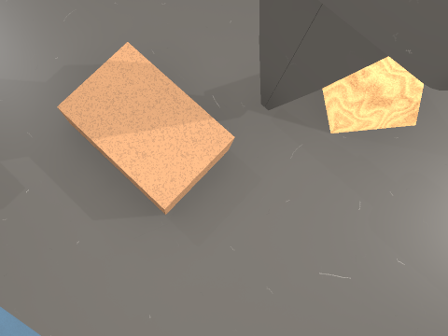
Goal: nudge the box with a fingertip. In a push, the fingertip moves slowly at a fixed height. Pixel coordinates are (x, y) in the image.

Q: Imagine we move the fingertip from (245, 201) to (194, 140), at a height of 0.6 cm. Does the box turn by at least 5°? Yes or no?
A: Yes
